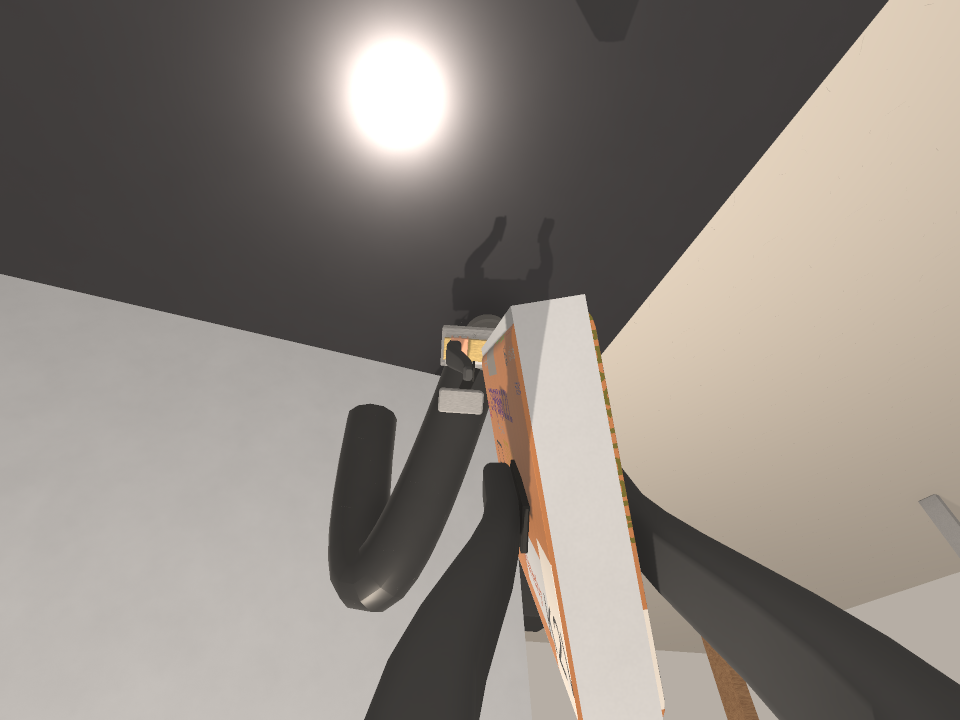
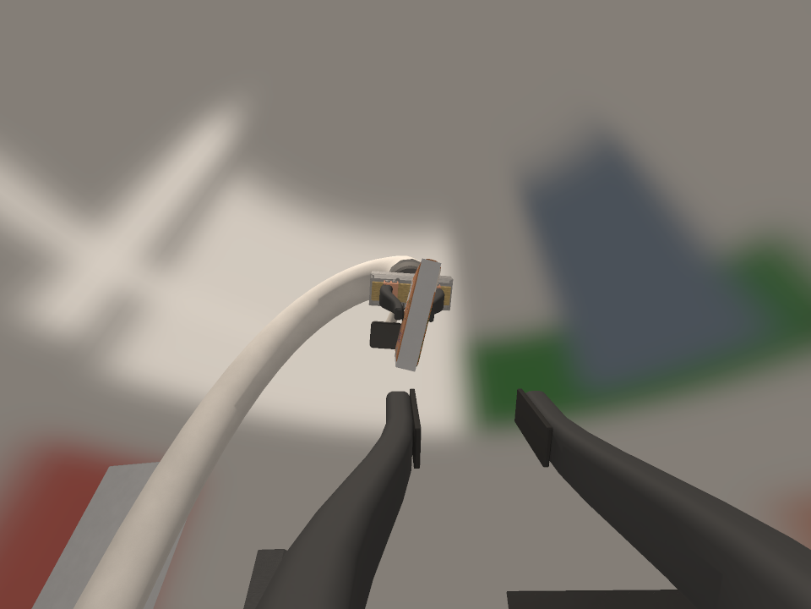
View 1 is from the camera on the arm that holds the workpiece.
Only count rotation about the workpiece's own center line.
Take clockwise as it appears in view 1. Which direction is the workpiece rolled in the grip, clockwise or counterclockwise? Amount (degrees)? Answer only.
10° counterclockwise
